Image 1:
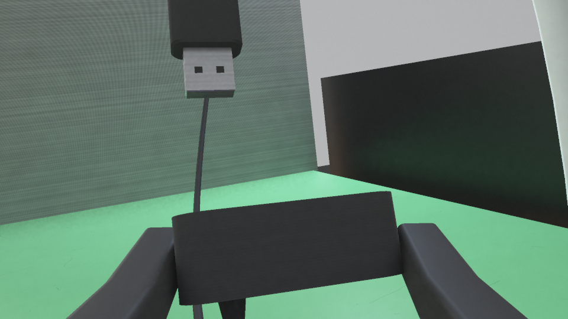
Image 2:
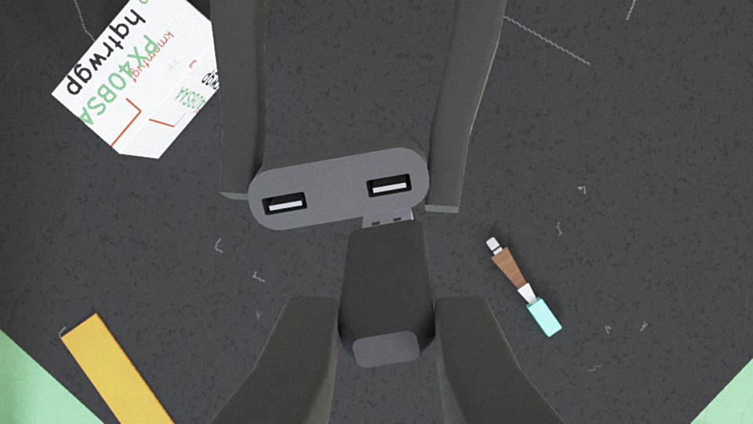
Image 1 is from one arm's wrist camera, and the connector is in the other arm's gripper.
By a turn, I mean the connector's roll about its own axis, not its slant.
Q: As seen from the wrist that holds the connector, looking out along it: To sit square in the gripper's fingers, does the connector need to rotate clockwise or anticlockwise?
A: clockwise

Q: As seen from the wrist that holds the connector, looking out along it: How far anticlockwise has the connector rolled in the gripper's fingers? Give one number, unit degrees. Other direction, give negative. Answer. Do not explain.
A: 12.0
